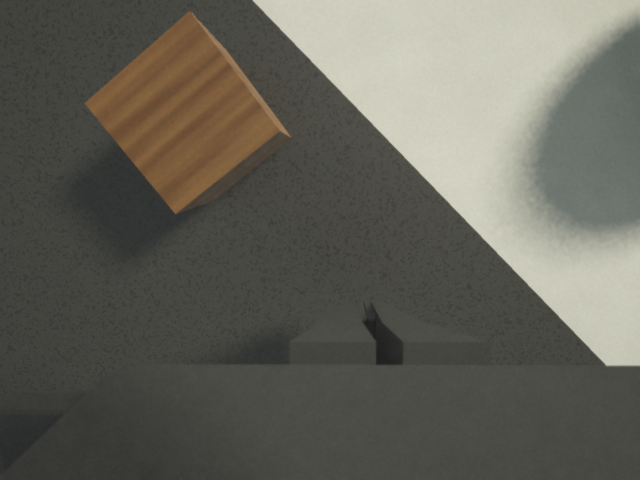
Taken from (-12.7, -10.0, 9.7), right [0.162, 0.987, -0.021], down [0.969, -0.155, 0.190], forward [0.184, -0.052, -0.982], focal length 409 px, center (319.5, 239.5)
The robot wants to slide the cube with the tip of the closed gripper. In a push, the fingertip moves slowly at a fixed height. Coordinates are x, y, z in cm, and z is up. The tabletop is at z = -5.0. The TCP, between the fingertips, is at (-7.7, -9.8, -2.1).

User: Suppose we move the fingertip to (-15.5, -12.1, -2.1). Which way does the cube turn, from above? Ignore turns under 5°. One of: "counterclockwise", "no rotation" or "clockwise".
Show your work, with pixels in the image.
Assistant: The push goes from (362, 326) to (238, 70).
In the image, it goes mostly up.
The center of mass is at (203, 123). Projected to the push's height, it's at (191, 119).
The push's line passes right of the center of mass.
Pushing up, right of the center of mass, turns it counterclockwise.
Answer: counterclockwise
